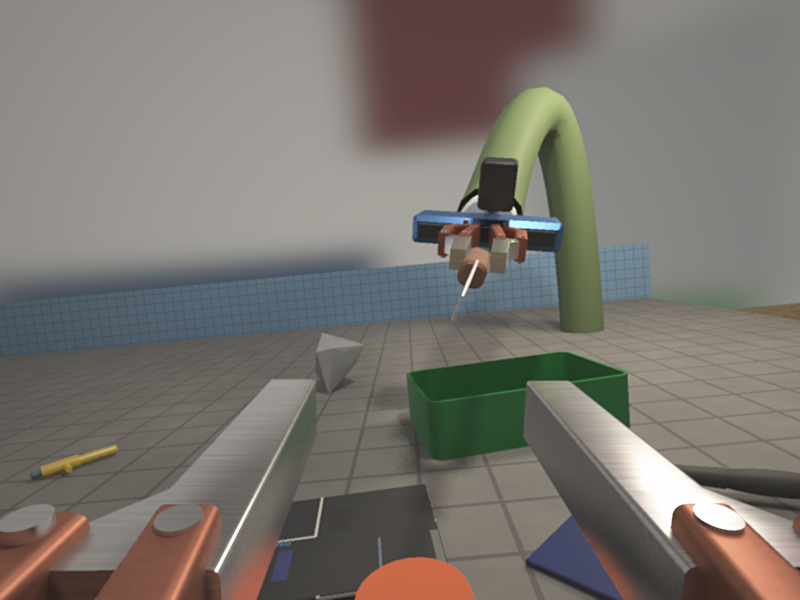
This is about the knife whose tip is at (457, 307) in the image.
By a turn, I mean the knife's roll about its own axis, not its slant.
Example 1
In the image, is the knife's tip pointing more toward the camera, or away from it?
toward

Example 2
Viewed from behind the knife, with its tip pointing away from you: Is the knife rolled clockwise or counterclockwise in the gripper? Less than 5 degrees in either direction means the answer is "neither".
counterclockwise

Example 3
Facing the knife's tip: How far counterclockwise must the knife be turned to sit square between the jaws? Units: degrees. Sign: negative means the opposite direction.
17

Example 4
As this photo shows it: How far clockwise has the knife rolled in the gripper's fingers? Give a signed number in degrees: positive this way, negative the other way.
17

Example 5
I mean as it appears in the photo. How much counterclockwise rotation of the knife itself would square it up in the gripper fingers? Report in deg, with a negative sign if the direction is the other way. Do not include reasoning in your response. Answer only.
17
